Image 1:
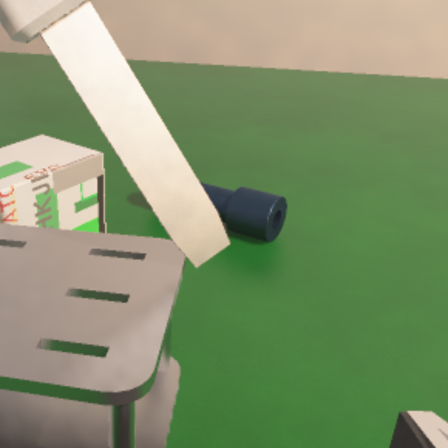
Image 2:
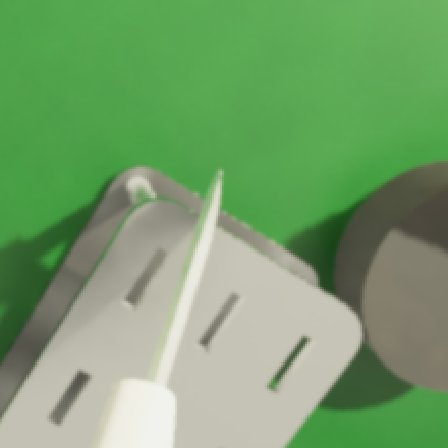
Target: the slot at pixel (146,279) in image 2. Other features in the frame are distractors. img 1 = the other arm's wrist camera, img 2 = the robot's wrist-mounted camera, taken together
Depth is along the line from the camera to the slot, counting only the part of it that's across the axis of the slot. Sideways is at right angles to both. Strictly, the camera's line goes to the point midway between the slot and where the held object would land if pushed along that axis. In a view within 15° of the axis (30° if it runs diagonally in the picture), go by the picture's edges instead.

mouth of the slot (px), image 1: [117, 254]
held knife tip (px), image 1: [212, 255]
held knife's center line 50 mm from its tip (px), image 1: [88, 56]
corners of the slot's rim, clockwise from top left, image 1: [91, 248], [146, 253], [143, 260], [88, 254]
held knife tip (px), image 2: [218, 188]
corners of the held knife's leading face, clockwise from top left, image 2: [218, 168], [222, 169], [218, 208], [214, 207]
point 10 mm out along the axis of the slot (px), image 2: [152, 293]
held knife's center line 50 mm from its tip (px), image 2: [157, 377]
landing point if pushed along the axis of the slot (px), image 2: [215, 185]
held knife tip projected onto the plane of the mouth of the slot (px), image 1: [212, 266]
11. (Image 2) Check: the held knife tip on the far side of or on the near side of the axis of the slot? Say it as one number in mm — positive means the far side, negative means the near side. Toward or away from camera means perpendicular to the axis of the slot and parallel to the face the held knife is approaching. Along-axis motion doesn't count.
-8.4
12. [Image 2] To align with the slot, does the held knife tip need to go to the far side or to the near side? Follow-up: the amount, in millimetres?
far side, 8.4 mm
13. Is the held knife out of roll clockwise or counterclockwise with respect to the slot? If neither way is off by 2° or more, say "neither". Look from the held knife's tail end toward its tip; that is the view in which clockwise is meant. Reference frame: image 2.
counterclockwise
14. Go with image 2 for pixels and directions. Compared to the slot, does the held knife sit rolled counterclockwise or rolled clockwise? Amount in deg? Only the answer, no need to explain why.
counterclockwise, 30°
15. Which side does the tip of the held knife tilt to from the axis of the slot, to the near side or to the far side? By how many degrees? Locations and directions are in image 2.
near side, 14°
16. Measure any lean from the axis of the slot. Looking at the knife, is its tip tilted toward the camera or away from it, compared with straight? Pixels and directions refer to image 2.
toward
